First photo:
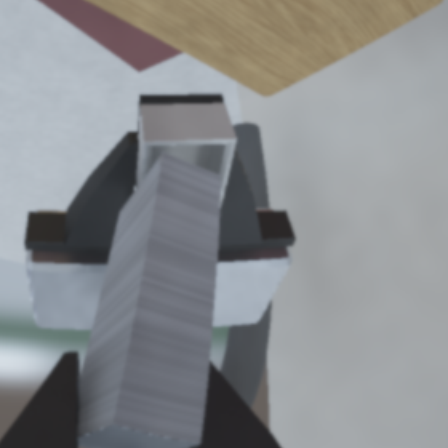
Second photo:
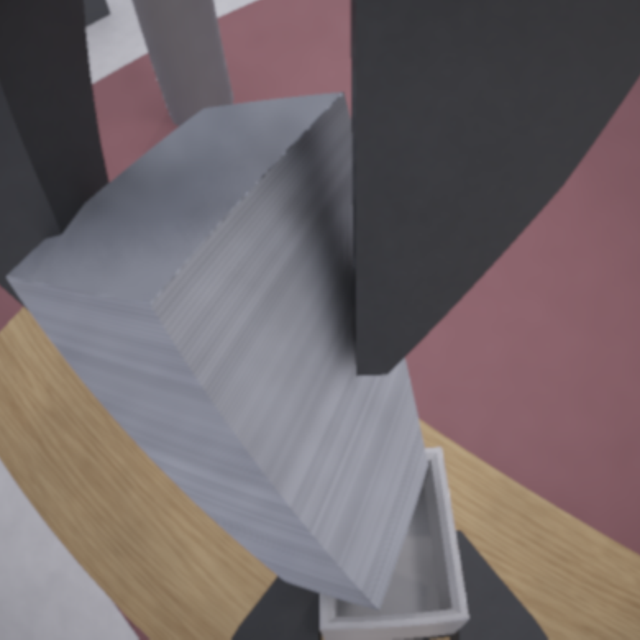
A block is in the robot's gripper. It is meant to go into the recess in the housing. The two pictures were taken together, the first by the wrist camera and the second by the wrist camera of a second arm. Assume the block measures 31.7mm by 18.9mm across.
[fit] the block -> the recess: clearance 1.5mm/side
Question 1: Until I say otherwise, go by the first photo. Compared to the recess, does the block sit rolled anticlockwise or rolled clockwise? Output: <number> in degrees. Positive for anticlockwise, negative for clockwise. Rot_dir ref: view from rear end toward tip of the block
-22.1

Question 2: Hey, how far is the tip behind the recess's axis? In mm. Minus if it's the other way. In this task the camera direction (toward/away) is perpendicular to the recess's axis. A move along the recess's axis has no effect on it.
-1.8

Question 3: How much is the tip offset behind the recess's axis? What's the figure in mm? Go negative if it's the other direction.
-1.8

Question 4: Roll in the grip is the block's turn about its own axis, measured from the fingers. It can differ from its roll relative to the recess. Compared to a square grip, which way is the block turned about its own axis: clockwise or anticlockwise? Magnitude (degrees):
Clockwise, 22.1°

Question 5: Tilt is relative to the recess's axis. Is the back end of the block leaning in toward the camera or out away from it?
toward

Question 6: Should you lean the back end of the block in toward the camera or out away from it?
away

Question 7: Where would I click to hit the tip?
(167, 195)

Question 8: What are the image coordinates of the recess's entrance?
(184, 187)

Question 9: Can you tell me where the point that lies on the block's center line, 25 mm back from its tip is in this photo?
(157, 262)

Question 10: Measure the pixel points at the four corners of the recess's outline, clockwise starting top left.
(152, 148), (226, 146), (210, 219), (146, 222)

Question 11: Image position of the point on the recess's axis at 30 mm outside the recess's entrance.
(197, 268)

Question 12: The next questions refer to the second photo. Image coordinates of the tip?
(359, 523)

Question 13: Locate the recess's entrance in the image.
(387, 532)

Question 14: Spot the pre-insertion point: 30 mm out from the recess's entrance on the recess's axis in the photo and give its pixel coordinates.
(396, 461)

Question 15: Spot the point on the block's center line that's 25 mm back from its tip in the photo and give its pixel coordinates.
(326, 465)

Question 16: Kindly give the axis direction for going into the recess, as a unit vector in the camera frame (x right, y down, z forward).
[0.00, 0.81, 0.59]

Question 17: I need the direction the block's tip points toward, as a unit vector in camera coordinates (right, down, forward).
[0.20, 0.79, 0.58]

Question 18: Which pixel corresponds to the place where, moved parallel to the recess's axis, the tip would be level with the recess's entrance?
(359, 530)

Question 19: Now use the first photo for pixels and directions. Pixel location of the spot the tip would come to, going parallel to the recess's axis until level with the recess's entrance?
(166, 186)
